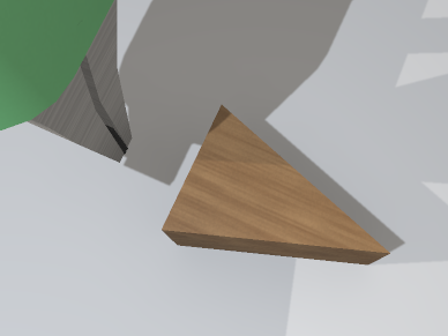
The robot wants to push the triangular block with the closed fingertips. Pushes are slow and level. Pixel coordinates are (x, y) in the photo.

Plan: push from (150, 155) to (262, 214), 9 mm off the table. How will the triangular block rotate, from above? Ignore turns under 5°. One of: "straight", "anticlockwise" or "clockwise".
straight
